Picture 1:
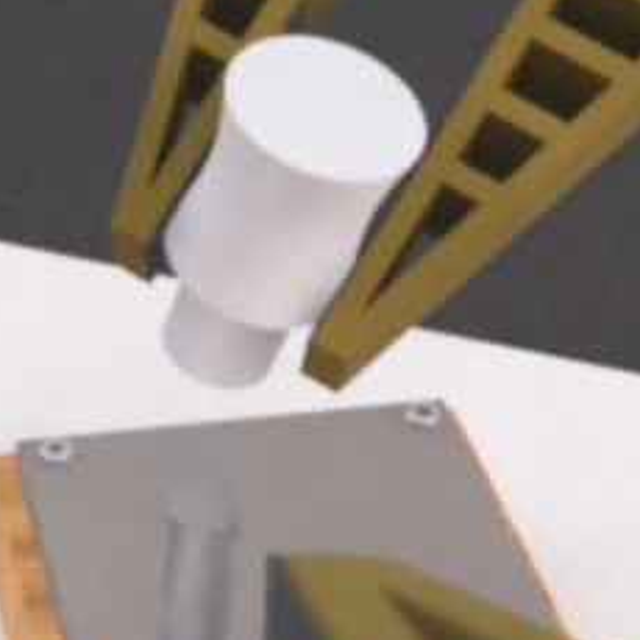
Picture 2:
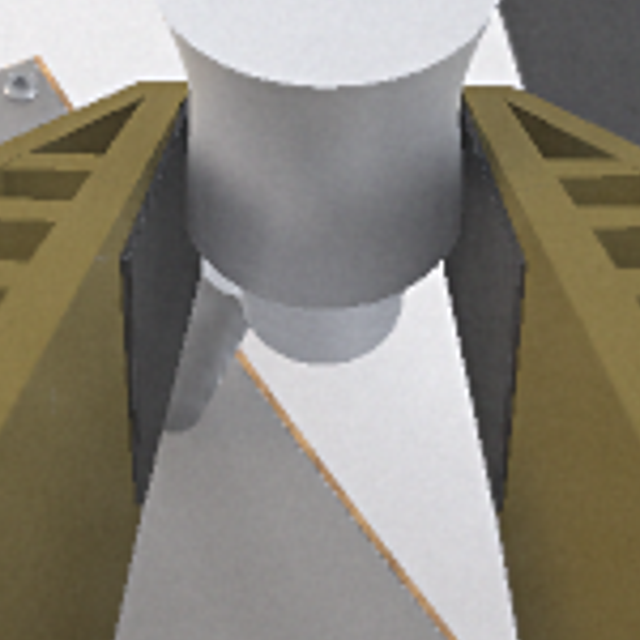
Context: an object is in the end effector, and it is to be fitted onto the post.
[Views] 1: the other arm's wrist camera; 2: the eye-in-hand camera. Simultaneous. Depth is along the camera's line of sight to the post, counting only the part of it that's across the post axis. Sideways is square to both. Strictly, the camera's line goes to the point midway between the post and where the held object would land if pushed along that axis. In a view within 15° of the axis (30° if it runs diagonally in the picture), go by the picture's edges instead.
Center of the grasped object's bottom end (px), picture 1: (217, 346)

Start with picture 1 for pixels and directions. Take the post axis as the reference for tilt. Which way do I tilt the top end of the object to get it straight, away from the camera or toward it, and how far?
Away from the camera, 9 degrees

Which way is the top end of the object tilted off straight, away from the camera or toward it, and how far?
Toward the camera, 9 degrees
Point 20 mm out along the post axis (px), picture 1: (215, 384)
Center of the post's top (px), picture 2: (238, 259)
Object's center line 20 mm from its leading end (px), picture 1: (265, 239)
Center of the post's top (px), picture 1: (204, 506)

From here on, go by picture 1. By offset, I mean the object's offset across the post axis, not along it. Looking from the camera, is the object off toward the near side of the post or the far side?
Far side
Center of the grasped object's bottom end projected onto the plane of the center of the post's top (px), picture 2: (279, 365)

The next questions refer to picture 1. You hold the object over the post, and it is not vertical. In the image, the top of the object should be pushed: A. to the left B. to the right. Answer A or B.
A
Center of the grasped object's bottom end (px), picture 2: (322, 296)
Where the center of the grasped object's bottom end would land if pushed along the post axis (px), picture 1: (209, 441)
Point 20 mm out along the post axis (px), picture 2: (286, 157)
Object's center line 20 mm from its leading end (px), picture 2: (324, 163)

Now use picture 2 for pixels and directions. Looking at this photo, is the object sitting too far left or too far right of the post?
It's sitting too far right.

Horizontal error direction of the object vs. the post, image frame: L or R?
R
